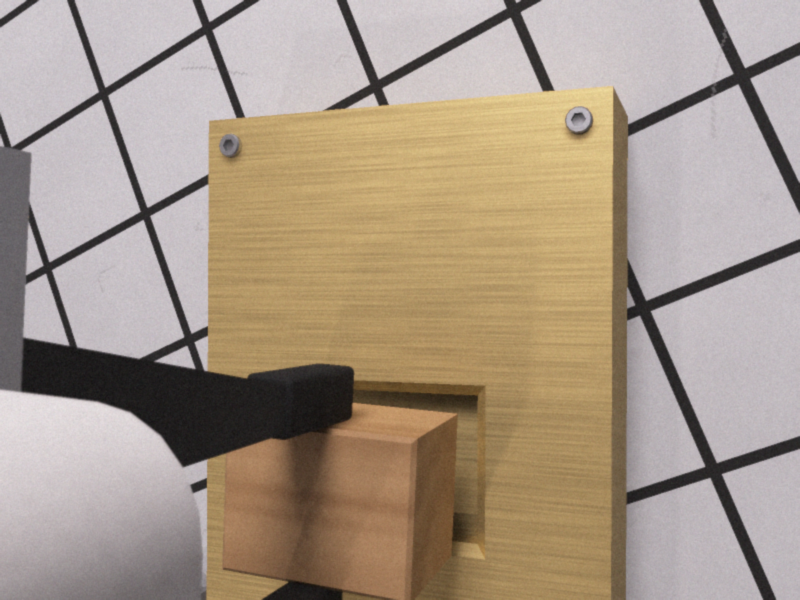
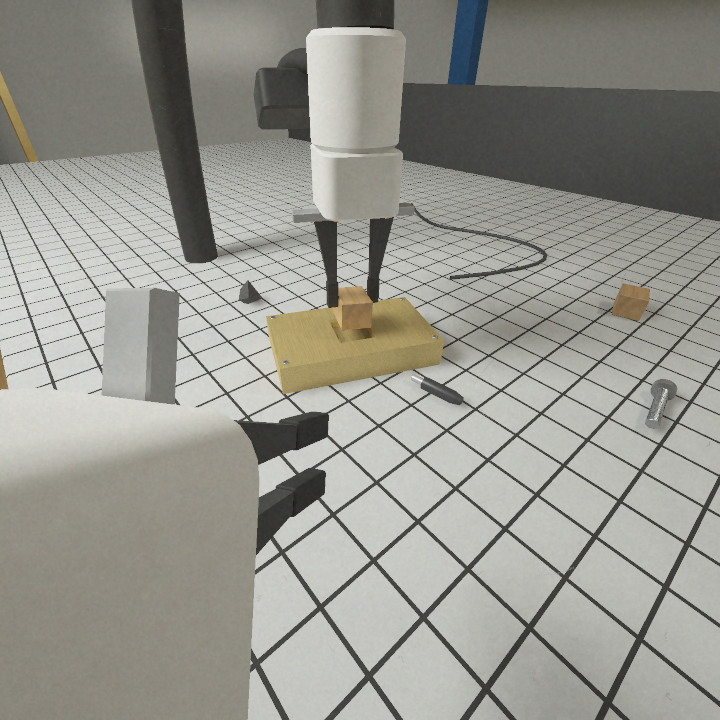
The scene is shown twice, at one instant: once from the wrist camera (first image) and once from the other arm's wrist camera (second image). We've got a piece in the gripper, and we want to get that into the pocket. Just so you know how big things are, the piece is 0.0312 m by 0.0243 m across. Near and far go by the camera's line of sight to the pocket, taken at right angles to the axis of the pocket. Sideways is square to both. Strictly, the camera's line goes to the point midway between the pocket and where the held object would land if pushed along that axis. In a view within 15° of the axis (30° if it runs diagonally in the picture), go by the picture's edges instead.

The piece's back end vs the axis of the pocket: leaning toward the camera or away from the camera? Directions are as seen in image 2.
Away

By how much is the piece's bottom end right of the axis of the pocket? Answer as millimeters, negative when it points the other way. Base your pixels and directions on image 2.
0.0

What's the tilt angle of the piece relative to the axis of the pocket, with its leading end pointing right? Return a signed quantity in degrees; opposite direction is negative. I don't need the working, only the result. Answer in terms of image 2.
-1.4

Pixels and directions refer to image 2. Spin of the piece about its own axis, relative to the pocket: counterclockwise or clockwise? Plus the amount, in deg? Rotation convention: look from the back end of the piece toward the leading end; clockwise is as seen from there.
Clockwise, 3.0°

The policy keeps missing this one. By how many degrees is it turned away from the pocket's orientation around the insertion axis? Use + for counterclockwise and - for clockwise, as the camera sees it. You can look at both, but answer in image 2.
-3.0°
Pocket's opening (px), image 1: (386, 464)
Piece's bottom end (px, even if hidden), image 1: (370, 472)
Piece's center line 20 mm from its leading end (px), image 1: (322, 502)
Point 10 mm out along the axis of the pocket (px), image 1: (365, 475)
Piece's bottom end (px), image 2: (351, 320)
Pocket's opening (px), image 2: (351, 328)
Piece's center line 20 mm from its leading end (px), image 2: (352, 298)
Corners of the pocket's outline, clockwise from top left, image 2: (331, 320), (360, 316), (373, 336), (341, 341)
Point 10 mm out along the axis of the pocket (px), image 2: (351, 317)
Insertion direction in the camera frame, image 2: [-0.01, 0.80, 0.60]
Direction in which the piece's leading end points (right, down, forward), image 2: [-0.03, 0.82, 0.56]
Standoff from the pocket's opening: 7.6 mm
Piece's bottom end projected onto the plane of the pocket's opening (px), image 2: (351, 328)
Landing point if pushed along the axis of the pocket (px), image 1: (386, 464)
